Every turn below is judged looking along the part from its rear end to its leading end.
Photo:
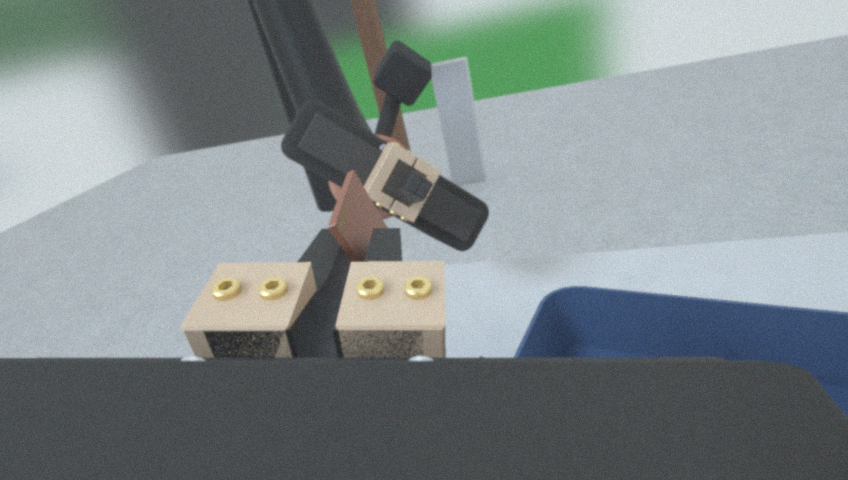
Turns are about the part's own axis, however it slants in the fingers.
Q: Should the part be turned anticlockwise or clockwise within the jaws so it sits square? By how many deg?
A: Clockwise, 24°
